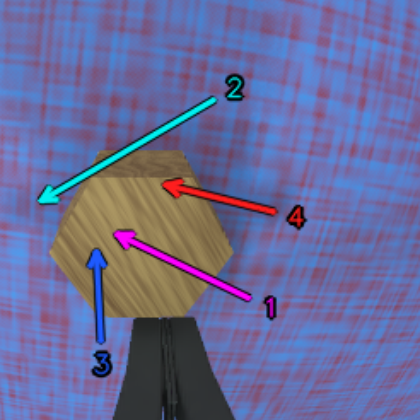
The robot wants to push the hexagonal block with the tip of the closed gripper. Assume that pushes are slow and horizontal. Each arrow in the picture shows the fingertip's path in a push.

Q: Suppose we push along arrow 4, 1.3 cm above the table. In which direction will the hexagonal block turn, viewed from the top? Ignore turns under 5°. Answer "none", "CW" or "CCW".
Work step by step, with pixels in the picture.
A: The push goes from [273, 211] to [165, 184].
In the picture, it goes mostly left.
The center of mass is at [141, 233].
The push's line passes above the center of mass.
Pushing left, above the center of mass, turns it counterclockwise.
Answer: CCW
